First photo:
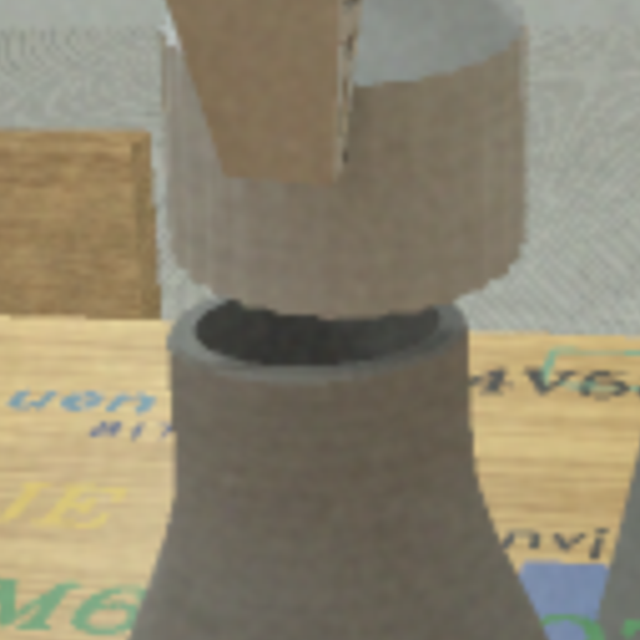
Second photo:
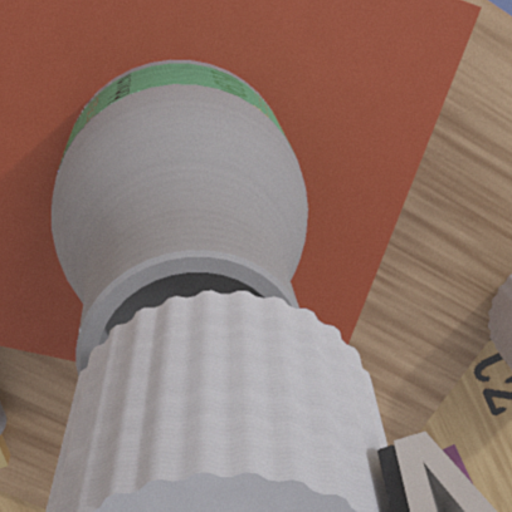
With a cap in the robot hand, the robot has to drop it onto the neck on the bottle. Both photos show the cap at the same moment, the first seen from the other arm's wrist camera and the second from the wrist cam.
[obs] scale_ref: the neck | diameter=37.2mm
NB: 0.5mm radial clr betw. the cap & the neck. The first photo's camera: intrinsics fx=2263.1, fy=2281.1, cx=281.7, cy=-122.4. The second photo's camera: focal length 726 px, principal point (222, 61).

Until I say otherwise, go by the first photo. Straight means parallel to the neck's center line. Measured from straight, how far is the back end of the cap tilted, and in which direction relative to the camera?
8°, toward the camera
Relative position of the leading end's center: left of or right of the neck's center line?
Right
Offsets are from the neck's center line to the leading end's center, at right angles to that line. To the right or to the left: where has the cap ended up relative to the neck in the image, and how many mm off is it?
To the right, 4.2 mm
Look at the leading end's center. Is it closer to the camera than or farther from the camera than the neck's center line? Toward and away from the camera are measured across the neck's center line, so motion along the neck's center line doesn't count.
Farther
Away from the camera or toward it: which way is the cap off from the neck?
away
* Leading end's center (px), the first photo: (346, 235)
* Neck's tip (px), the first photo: (316, 322)
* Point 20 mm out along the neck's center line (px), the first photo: (308, 164)
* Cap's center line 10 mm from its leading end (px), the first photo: (345, 159)
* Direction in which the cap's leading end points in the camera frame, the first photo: [0.02, 0.96, 0.28]
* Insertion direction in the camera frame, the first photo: [0.05, 0.99, 0.14]
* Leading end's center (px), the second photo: (224, 413)
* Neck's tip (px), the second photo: (193, 357)
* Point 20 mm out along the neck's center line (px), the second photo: (201, 452)
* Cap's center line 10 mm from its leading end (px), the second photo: (224, 473)
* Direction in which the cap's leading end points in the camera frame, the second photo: [0.00, -0.35, 0.94]
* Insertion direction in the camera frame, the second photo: [-0.09, -0.24, 0.97]
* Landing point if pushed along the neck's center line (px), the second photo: (218, 368)
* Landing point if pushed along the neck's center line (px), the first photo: (350, 316)
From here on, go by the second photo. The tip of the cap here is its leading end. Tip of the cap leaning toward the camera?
Yes
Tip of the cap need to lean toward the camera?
No
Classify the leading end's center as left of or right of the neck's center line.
Right
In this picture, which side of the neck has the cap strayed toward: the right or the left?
It has strayed toward the right.
